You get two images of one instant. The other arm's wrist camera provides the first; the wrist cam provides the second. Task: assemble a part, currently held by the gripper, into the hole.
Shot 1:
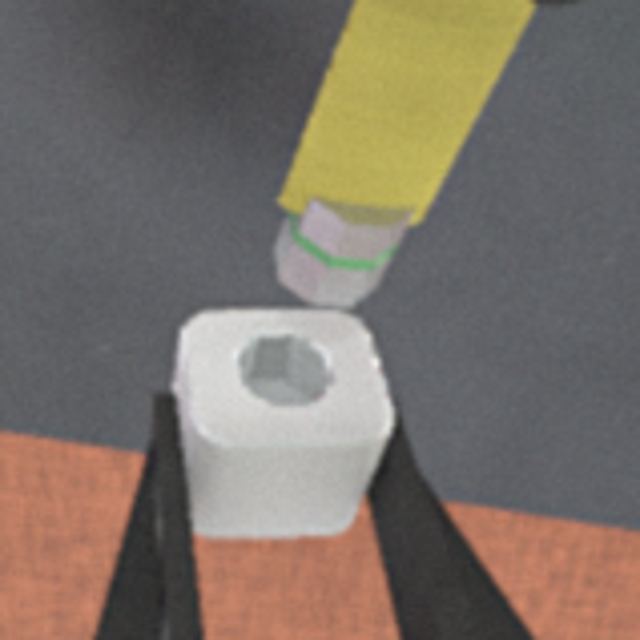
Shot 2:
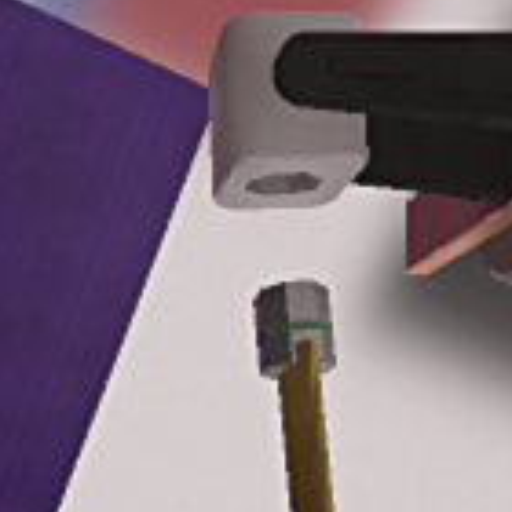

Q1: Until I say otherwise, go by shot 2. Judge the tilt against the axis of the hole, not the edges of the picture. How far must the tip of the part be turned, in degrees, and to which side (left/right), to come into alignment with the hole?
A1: 3 degrees, right
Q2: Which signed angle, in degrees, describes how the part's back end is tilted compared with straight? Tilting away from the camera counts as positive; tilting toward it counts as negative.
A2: -6°
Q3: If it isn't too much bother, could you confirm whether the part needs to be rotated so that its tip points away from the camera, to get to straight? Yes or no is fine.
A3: No
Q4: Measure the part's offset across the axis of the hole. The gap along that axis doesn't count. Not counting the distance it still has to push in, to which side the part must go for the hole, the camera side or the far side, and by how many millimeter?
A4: To the far side, 1.6 mm.
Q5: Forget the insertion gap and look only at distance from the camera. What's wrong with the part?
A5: Too close to the camera.
